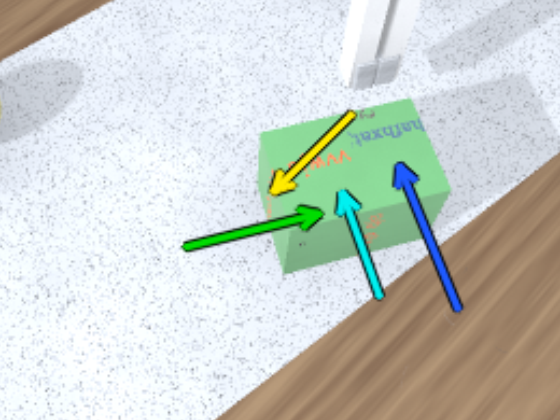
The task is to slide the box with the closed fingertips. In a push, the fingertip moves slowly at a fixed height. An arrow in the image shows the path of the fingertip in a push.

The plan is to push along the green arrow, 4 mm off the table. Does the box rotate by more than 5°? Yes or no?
No
